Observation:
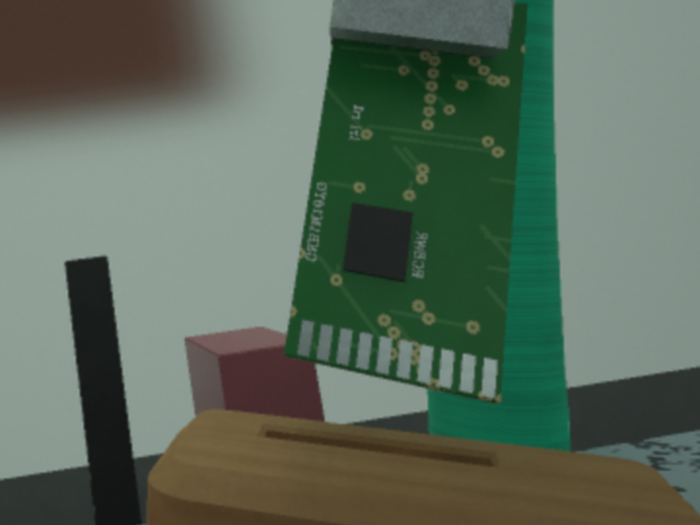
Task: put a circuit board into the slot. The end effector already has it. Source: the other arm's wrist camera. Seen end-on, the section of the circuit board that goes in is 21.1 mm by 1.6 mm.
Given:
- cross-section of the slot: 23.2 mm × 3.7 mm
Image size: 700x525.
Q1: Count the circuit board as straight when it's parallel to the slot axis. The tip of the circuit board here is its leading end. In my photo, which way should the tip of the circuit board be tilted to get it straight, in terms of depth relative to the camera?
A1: Away from the camera
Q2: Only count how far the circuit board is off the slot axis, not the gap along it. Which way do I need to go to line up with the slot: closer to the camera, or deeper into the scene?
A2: Deeper into the scene.
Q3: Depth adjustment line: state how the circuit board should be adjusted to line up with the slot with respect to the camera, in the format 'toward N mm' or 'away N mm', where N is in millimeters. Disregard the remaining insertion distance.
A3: away 3.7 mm
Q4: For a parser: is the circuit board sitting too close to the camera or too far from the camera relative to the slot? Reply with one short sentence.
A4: It is too close to the camera.
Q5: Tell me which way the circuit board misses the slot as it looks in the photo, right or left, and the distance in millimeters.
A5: Right, 1.3 millimeters
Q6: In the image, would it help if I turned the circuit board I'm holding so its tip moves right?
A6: Yes
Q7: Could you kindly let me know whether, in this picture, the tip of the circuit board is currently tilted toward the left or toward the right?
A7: The tip is tilted toward the left.
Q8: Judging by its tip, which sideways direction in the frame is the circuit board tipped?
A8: Left
